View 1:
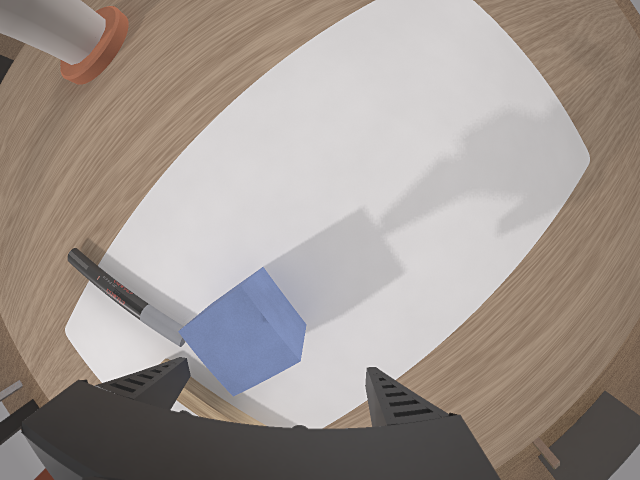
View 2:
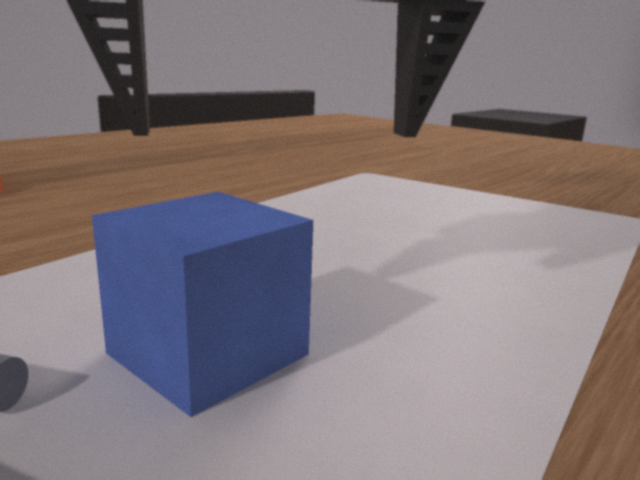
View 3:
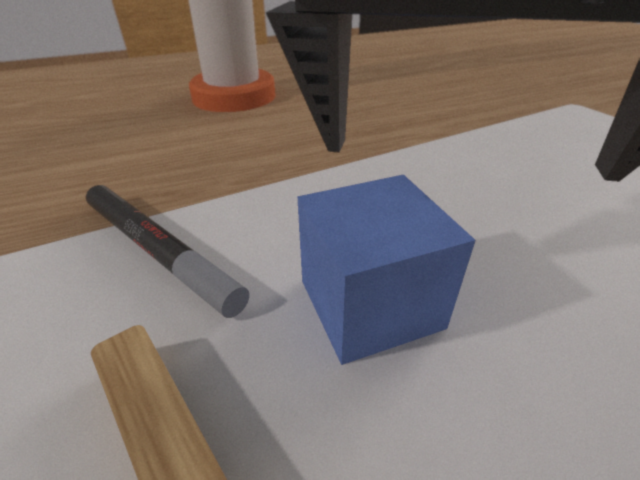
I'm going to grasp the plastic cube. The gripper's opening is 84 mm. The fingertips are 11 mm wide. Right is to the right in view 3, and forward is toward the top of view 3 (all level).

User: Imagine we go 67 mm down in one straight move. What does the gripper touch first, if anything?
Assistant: The plastic cube
